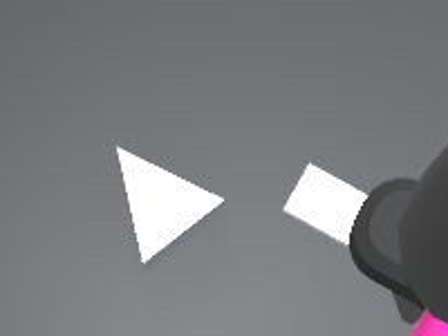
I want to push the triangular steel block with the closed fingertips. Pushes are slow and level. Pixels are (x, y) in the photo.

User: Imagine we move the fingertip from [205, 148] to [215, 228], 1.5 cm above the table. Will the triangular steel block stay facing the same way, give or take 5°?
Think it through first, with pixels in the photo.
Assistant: In the photo, it goes mostly down.
The center of mass is at [162, 209].
The push's line passes right of the center of mass.
Pushing down, right of the center of mass, turns it clockwise.
Answer: No
